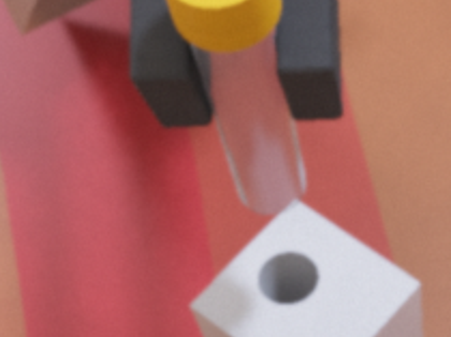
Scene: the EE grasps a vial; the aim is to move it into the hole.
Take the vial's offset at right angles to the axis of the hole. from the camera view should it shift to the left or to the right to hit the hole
to the left

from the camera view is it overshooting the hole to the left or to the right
to the right

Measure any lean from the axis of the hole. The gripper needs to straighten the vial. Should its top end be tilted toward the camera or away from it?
away

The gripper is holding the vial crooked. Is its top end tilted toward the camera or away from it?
toward
